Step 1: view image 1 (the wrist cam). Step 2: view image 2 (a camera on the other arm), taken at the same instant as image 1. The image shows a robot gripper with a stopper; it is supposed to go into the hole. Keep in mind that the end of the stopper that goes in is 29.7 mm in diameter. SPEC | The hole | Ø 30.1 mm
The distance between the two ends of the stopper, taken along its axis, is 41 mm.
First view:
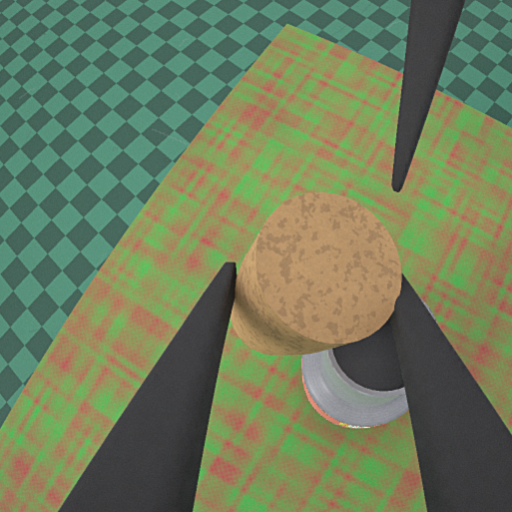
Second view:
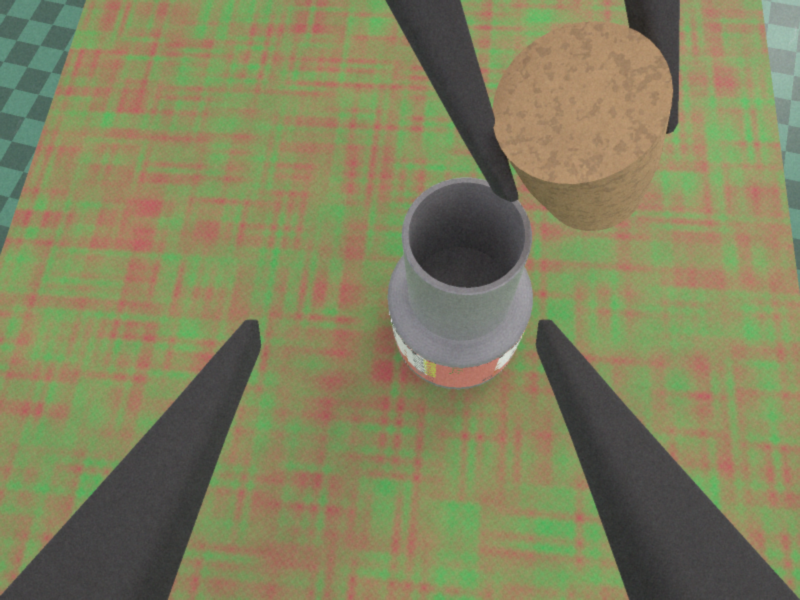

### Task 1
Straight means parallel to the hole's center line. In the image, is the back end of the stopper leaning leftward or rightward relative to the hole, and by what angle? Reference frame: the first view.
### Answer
Rightward, 20°
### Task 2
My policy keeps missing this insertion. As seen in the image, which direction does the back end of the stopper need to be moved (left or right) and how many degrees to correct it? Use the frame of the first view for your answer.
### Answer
Left, 20 degrees
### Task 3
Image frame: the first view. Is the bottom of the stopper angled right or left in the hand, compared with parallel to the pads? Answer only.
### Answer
left
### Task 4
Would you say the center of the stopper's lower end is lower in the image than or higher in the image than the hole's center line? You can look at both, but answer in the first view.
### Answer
higher
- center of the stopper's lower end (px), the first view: [273, 310]
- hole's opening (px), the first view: [383, 339]
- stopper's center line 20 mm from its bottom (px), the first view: [297, 291]
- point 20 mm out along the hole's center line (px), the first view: [394, 324]
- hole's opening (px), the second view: [466, 233]
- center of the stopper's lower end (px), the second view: [593, 182]
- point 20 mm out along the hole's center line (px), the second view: [470, 194]
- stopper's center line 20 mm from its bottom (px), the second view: [587, 149]
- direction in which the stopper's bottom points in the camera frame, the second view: [0.36, 0.18, 0.91]
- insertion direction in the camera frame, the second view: [0.06, 0.33, 0.94]
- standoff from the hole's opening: 10.9 mm
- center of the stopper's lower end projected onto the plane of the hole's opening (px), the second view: [583, 204]
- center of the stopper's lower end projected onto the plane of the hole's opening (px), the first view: [275, 319]
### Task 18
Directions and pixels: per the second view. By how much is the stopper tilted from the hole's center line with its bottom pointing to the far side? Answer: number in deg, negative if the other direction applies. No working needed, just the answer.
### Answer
14
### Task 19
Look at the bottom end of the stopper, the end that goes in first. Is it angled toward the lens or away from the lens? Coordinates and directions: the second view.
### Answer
away
